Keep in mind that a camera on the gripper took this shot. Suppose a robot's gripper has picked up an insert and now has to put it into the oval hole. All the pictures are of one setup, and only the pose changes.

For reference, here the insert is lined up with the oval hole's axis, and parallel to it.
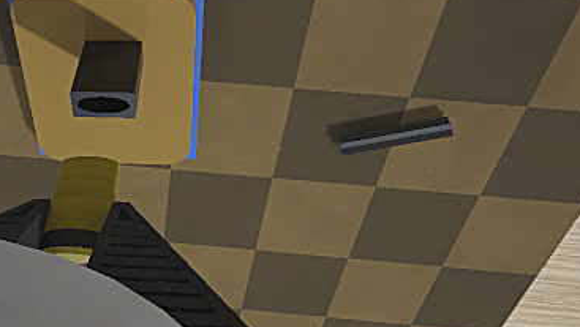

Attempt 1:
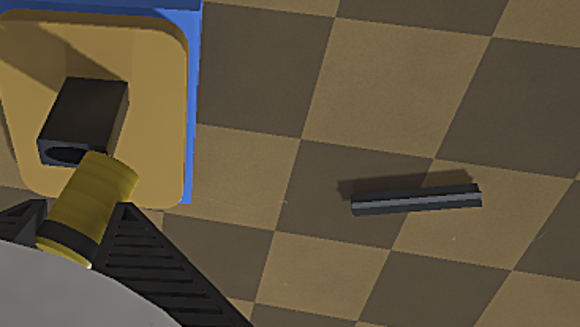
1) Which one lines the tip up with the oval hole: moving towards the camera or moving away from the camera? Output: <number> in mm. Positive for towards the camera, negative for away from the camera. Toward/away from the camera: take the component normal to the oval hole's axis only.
-3.9
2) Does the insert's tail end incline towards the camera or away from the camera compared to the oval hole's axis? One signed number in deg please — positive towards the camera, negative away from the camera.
-3.9
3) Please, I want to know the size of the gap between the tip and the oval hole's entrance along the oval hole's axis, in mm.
1.2 mm

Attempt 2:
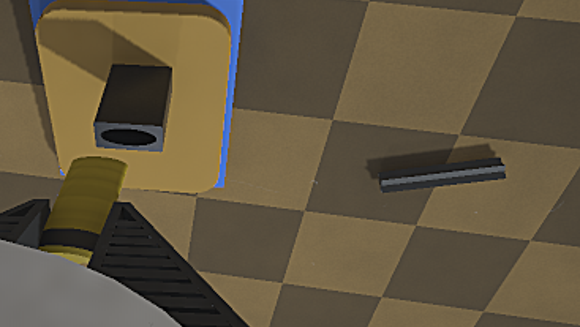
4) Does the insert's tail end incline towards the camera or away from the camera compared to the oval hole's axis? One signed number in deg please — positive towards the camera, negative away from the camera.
-1.0
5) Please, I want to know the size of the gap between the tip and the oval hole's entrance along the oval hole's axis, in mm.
11.3 mm

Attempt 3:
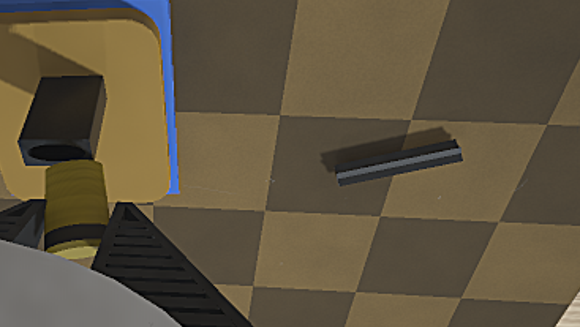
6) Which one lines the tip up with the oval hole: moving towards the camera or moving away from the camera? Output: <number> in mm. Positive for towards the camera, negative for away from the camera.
1.7
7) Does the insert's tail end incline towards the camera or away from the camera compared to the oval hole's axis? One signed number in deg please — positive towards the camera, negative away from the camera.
9.6
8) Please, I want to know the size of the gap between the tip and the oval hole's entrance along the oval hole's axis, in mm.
1.6 mm

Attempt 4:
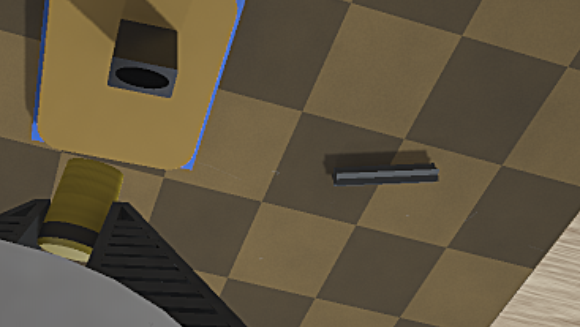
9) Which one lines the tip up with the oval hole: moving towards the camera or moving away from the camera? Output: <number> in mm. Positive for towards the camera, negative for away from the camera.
15.9
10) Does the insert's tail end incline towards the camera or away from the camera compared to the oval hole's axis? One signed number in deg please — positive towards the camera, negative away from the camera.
-1.9
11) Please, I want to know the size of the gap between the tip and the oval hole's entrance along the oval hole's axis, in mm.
24.4 mm
